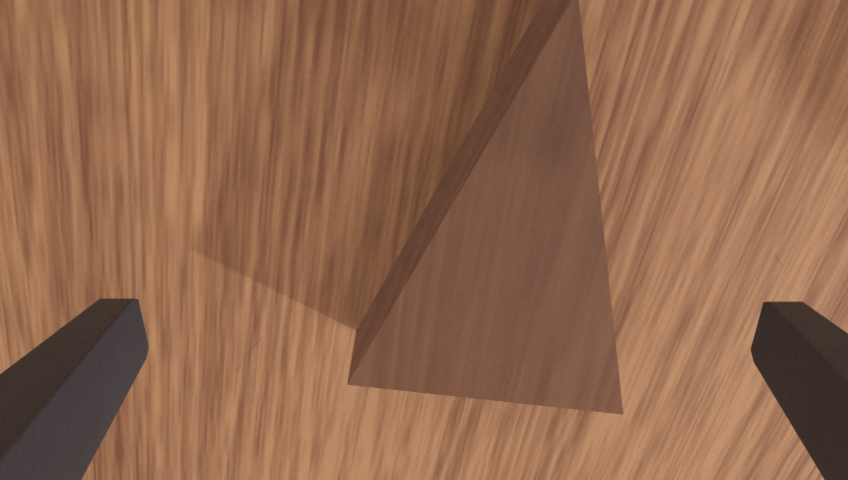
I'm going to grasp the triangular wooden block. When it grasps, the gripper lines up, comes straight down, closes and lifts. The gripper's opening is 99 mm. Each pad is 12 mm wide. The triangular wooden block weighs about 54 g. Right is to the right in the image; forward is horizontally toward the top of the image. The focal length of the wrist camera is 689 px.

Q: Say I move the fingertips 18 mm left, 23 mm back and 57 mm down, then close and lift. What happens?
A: A finger hits the triangular wooden block on the way in.

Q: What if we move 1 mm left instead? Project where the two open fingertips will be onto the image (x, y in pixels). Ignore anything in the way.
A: (137, 323) and (750, 326)
